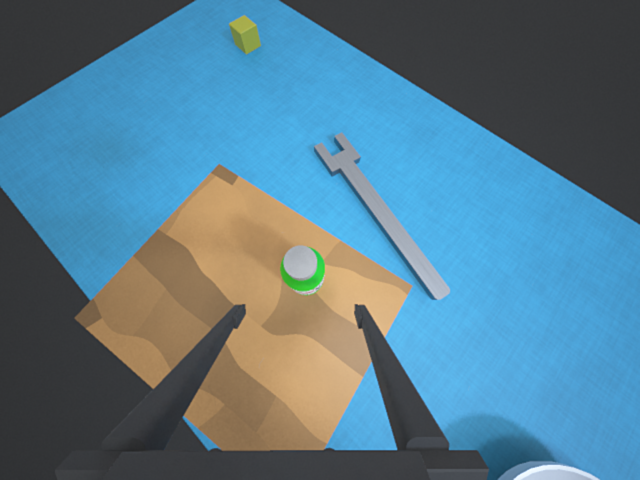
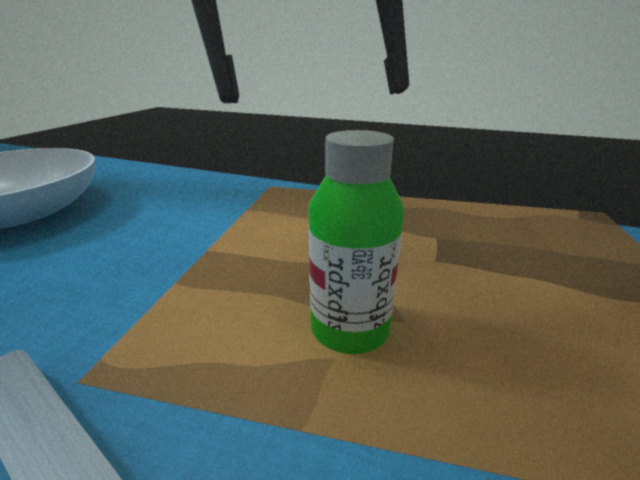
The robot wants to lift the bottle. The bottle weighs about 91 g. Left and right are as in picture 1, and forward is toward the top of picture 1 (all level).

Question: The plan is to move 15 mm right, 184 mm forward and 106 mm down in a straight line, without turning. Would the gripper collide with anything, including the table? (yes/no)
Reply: yes
